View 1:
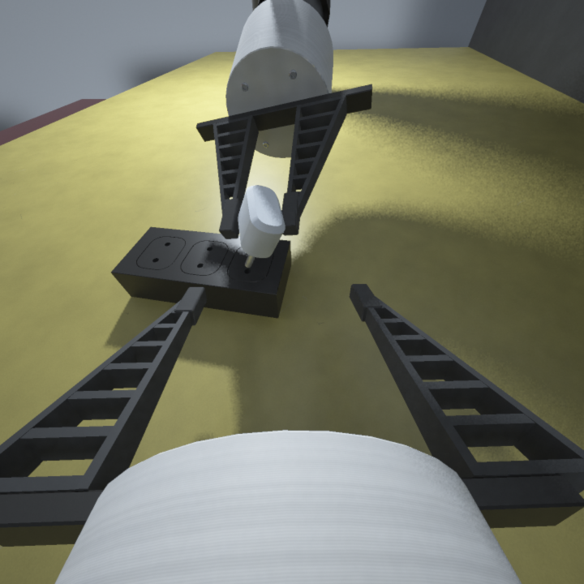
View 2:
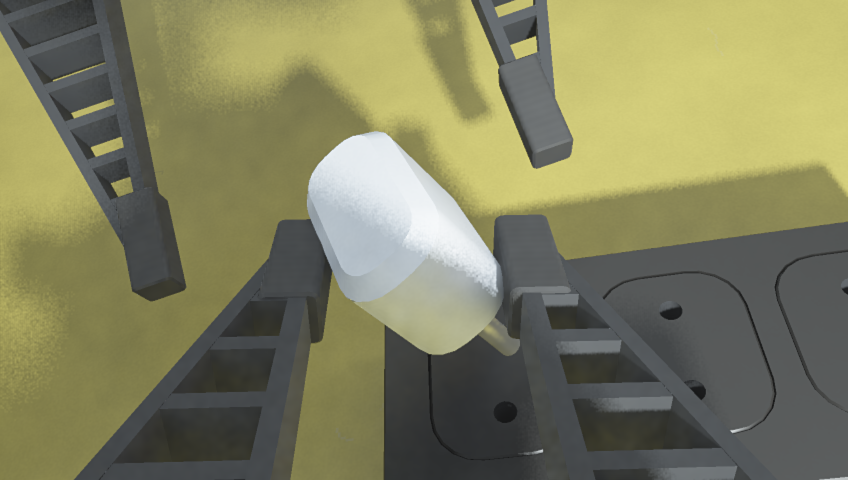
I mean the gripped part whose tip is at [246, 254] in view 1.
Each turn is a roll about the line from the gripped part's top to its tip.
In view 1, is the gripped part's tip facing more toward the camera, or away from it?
Away
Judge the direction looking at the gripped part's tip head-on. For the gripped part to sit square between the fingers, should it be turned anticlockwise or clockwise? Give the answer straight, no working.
Anticlockwise
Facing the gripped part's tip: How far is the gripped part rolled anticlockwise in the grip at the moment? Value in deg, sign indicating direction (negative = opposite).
-23
